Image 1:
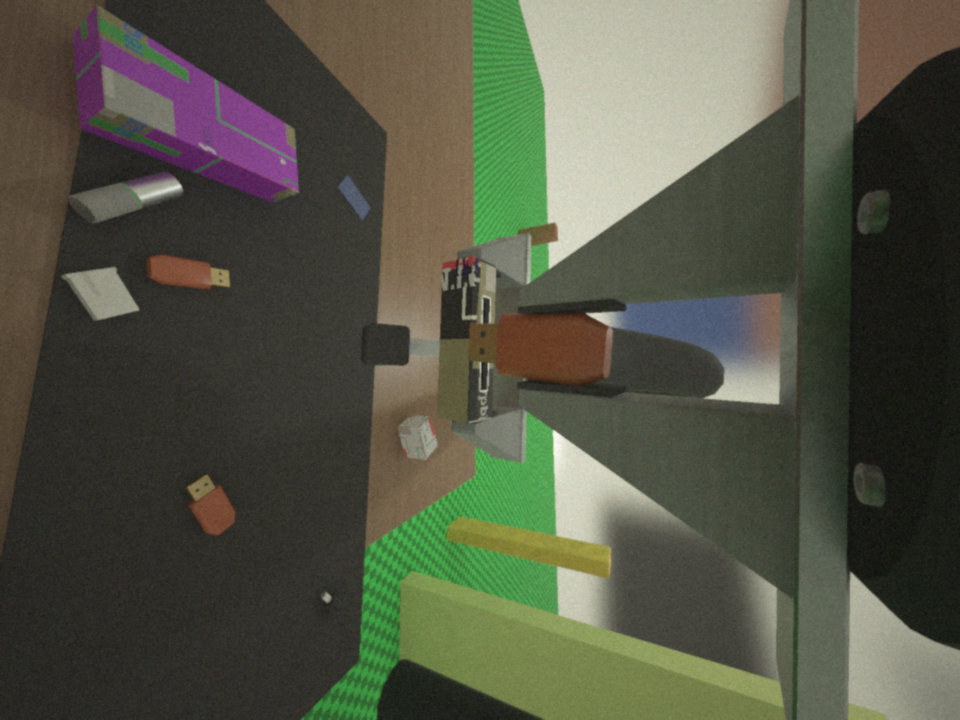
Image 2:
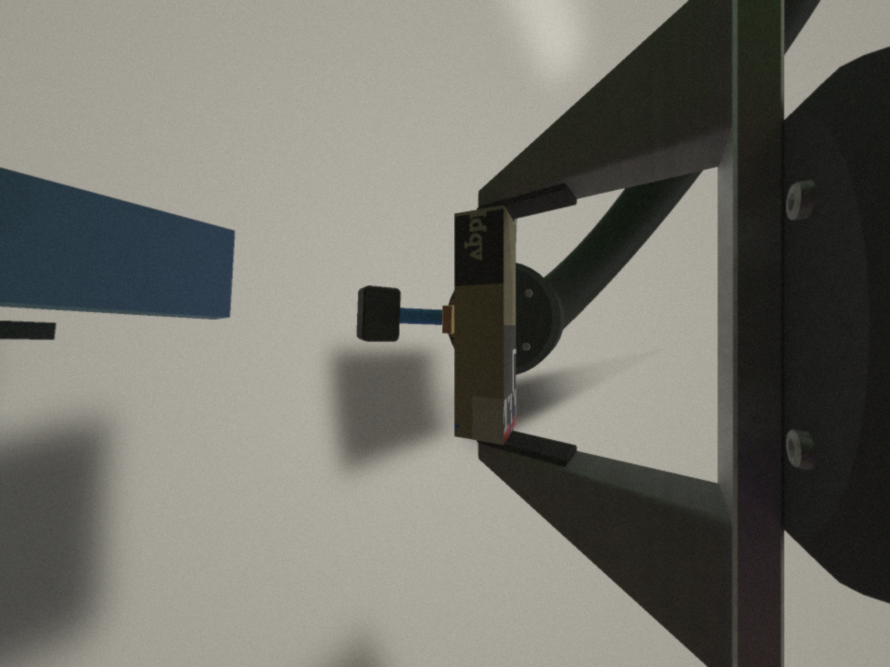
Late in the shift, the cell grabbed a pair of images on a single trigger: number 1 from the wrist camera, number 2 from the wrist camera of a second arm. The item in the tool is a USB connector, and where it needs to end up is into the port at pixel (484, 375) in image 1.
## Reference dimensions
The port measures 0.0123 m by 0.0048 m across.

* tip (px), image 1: (472, 341)
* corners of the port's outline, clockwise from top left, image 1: (481, 359), (488, 360), (487, 389), (480, 390)
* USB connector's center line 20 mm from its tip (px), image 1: (526, 346)
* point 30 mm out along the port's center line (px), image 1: (553, 379)
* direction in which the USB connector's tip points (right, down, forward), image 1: [-0.78, -0.08, 0.61]
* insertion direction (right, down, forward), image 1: [-0.79, -0.01, 0.61]
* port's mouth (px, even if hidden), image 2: (492, 284)
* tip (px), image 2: (446, 319)
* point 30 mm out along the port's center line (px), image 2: (510, 292)
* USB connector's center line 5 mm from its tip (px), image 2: (451, 319)
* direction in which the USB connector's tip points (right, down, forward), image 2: [-0.41, 0.07, -0.91]
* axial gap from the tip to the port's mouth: 12.3 mm
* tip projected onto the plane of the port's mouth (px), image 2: (433, 319)
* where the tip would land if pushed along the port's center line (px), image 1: (445, 342)
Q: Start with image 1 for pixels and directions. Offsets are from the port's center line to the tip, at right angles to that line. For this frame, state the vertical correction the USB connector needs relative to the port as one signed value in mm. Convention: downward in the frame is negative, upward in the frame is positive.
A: -11.9 mm
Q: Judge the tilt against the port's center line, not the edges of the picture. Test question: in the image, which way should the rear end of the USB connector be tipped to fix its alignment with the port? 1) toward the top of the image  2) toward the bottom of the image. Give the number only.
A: 1
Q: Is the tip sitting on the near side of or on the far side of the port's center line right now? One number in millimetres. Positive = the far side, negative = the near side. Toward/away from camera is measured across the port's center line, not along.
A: -23.1
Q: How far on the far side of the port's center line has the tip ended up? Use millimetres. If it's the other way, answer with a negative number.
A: -23.1
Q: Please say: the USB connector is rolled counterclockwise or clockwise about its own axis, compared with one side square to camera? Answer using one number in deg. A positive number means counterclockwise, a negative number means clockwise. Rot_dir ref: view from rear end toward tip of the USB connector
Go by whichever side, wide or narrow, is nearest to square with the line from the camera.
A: 2
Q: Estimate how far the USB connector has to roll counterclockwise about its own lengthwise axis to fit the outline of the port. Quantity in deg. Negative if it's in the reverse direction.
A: -3
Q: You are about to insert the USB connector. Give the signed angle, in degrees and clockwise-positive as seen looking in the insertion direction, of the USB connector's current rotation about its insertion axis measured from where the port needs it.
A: -3°
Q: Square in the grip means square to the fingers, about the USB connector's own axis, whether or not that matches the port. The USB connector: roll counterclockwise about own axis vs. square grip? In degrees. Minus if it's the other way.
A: 0
